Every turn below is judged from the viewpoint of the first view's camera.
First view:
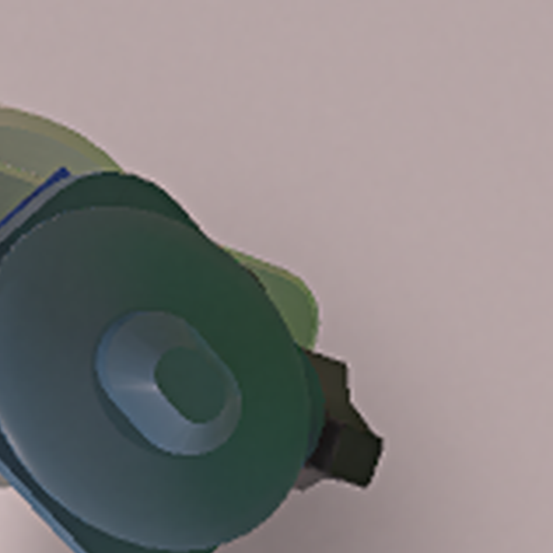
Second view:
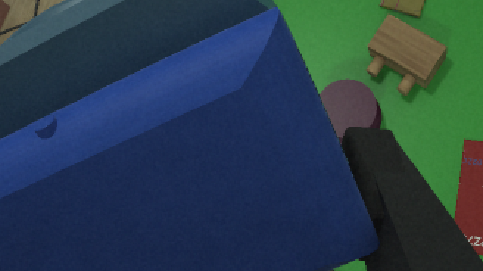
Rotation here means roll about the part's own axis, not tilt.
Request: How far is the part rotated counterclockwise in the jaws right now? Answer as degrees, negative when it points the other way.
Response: -30
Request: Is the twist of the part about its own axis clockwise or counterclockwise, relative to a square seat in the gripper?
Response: clockwise
